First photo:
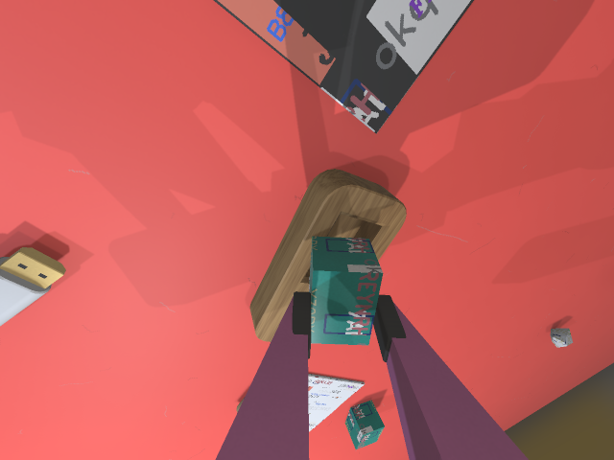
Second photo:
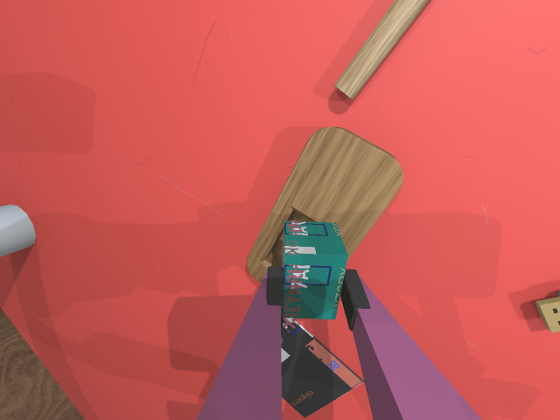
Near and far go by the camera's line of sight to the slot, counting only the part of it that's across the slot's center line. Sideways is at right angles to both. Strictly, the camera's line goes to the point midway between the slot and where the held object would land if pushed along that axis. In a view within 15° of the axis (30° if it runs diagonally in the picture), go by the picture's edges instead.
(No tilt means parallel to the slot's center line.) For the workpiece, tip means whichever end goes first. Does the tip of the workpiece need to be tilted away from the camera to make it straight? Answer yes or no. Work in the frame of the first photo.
no
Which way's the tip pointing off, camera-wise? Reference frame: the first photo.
Away from the camera.
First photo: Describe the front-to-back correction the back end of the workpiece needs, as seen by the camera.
Leaning away from the camera
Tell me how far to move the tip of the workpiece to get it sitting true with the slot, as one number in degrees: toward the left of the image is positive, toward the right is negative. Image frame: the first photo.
12°
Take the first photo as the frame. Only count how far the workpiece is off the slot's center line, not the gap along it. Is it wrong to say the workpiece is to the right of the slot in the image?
Yes
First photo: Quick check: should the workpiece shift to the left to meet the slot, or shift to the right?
It should shift to the right.
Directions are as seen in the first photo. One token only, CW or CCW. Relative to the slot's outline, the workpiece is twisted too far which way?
CCW
